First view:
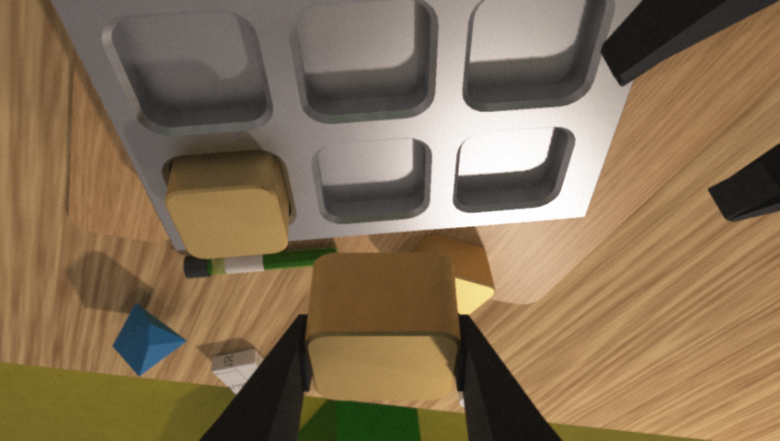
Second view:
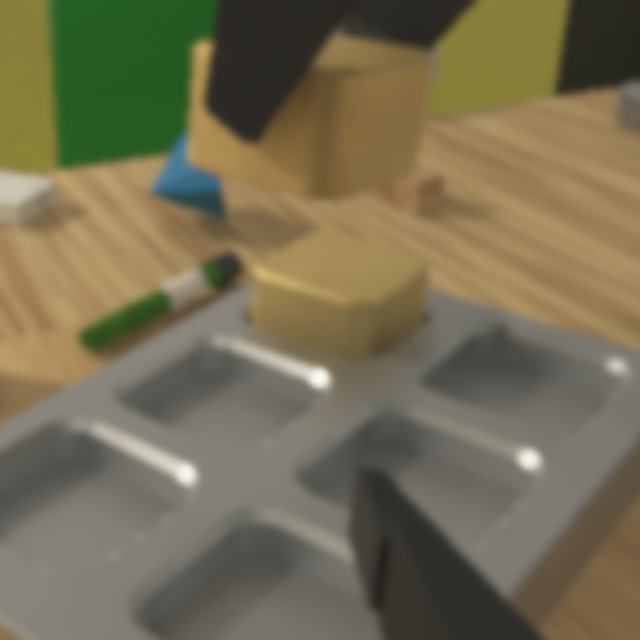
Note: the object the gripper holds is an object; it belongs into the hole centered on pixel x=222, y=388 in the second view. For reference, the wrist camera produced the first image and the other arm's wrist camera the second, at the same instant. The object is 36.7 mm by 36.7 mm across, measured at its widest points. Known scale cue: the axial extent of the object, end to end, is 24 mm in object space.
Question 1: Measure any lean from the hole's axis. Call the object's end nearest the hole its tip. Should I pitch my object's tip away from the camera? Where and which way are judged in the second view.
Yes.
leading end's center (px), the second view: [301, 167]
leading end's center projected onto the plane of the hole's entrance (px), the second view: [289, 414]
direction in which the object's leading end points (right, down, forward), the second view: [-0.04, 0.92, 0.39]
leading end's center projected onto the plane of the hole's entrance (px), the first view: [369, 146]
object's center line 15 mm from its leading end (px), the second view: [309, 93]
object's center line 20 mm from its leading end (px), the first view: [383, 357]
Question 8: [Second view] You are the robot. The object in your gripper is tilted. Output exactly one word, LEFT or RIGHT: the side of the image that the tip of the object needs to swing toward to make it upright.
RIGHT
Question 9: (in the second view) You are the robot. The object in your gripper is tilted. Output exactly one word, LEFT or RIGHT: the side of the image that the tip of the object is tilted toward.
LEFT
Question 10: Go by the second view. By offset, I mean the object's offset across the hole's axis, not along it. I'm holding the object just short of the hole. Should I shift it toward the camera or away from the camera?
I should shift it away from the camera.
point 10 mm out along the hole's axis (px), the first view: [375, 204]
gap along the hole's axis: 59 mm
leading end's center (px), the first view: [383, 291]
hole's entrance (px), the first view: [373, 184]
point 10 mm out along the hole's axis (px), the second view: [223, 351]
